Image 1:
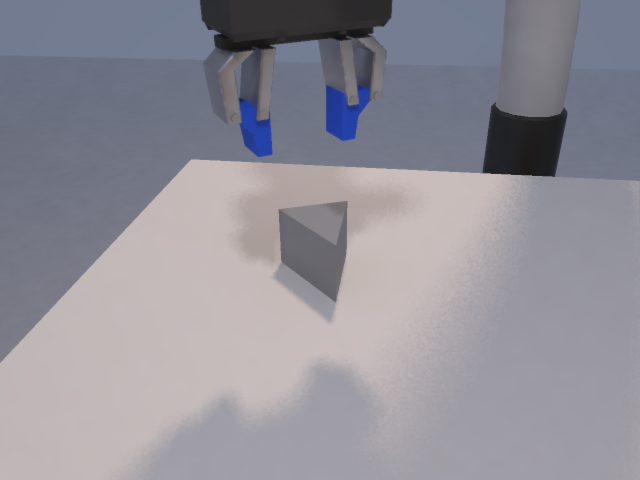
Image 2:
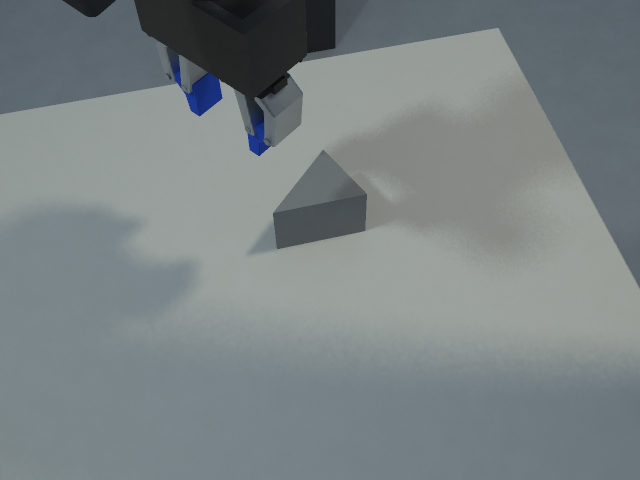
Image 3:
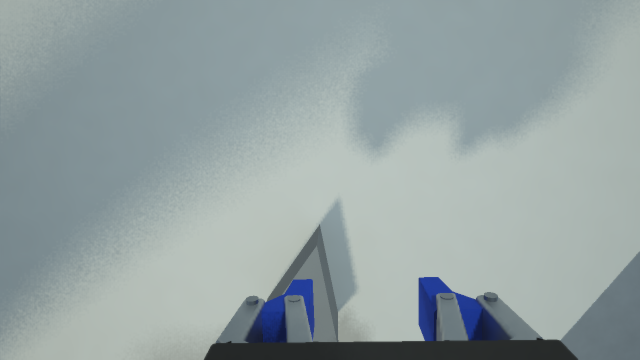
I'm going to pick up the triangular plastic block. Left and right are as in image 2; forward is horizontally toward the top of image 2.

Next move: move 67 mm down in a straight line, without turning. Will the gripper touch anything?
No
